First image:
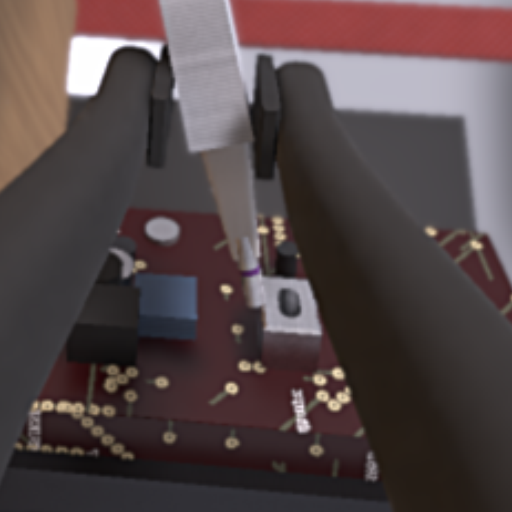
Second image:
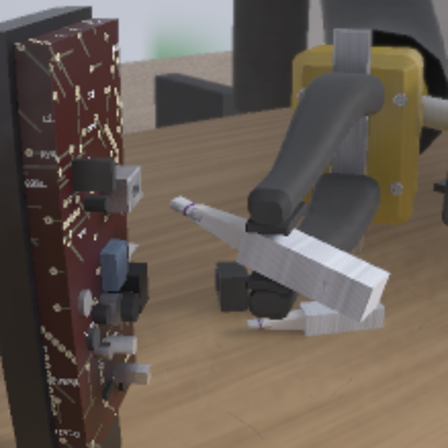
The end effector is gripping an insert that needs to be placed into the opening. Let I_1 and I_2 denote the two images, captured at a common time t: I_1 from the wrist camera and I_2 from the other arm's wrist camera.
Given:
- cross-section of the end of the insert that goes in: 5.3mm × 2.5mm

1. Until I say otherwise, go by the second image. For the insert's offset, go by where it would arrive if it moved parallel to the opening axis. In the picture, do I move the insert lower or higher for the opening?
Move it higher in the picture.
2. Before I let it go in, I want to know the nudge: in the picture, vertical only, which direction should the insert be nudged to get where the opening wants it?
Up
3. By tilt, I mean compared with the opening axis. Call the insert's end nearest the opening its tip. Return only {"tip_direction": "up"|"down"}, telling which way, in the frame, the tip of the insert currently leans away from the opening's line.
{"tip_direction": "up"}
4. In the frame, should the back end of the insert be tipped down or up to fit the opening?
up
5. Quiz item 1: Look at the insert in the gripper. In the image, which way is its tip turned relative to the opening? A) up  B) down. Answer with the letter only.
A
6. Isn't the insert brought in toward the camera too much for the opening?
No
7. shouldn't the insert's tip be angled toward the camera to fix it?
yes
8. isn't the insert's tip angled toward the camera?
no
